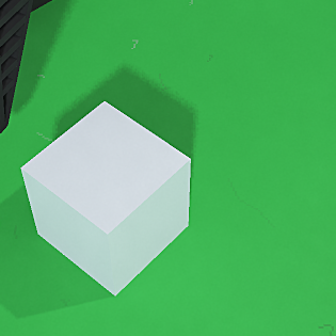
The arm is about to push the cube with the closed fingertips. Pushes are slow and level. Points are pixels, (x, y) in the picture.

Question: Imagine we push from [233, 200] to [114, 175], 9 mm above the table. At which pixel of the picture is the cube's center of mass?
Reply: [109, 198]

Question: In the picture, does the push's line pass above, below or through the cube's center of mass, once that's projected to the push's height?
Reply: Above it

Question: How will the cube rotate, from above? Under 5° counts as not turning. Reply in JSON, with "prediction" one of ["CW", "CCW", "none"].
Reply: {"prediction": "CCW"}
